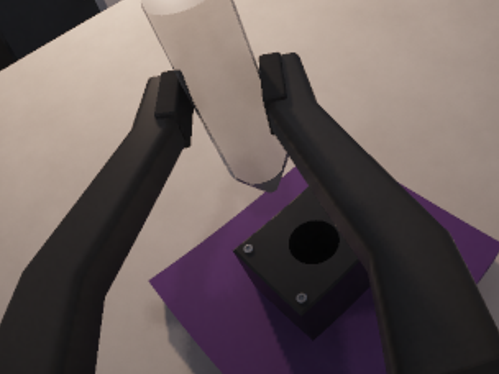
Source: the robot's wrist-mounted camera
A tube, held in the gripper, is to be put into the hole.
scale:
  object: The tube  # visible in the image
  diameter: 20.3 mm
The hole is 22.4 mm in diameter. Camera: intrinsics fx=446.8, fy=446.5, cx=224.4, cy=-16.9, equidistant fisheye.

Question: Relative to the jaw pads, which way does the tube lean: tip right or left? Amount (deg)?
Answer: right, 5 degrees
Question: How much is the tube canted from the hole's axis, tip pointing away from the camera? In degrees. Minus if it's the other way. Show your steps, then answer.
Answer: Tip at [270, 186]
50 mm back along its center line: [227, 90]
If it were straight, that would be at [236, 87]
The difference has a component of 0.4 px towards the camera
At about 2.47 px/mm, that's 0.4 / 2.47 = 0.2 mm
Its top leans asin(0.2 / 50) = 0° that way
So: 0
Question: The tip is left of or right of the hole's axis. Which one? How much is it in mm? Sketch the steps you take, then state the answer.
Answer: Tip at [270, 186], hole at [313, 241]
Gap along the axis ≈ 53.8 mm
Pushed straight in, it lands at [292, 249]
Its miss has a component of 22.2 px left
Scale that way ≈ 2.31 px/mm
Offset = 22.2 / 2.31 = 9.6 mm
So: left, 9.6 mm
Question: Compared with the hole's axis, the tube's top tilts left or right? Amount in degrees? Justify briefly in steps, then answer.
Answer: Tip at [270, 186]
50 mm back along its center line: [227, 90]
If it were straight, that would be at [236, 87]
The difference has a component of 10.2 px left
At about 3.7 px/mm, that's 10.2 / 3.7 = 2.8 mm
Its top leans asin(2.8 / 50) = 3° that way, so its tip points right
So: left, 3 degrees
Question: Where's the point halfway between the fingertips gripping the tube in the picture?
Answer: [224, 80]
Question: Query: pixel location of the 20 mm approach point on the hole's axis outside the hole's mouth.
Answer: [308, 221]
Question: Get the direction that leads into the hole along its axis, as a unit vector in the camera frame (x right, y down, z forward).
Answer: [0.25, 0.84, 0.48]
